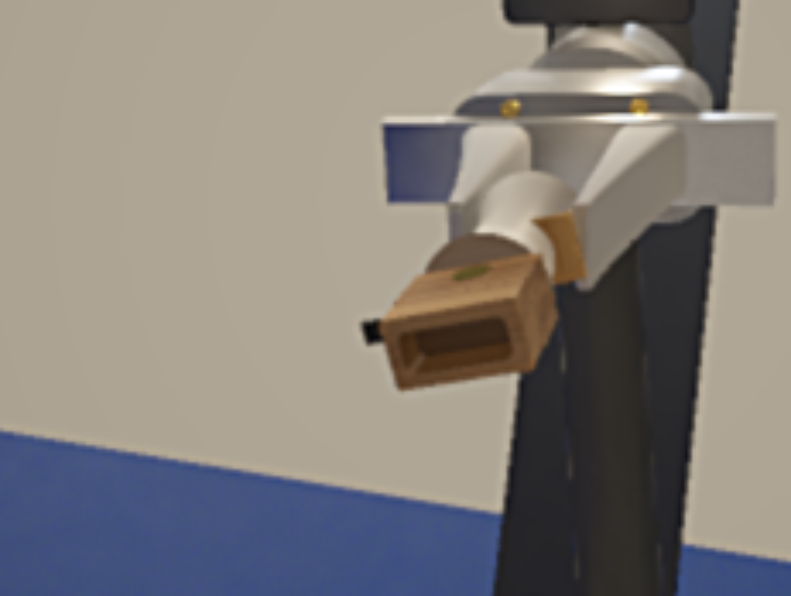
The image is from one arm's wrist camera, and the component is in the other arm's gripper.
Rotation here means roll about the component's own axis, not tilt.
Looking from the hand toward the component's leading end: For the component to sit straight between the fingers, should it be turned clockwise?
No
